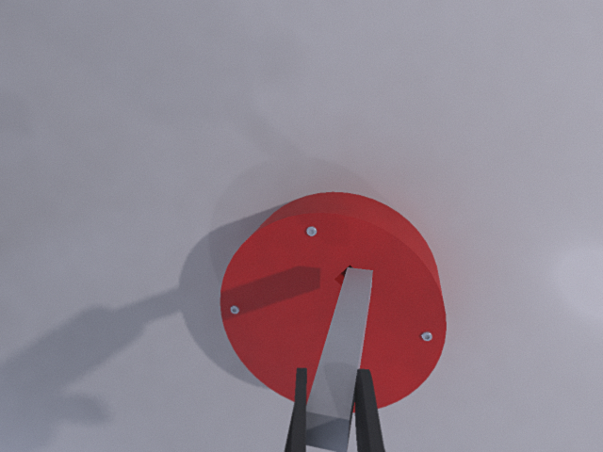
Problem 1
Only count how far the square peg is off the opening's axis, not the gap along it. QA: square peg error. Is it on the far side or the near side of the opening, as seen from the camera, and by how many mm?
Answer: Near side, 11 mm
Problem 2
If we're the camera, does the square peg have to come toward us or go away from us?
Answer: away from us
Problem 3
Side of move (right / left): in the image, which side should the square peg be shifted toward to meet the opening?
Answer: Left
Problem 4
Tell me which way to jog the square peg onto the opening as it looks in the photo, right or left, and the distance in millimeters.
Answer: Left, 3 millimeters
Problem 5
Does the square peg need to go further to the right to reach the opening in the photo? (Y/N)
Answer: N
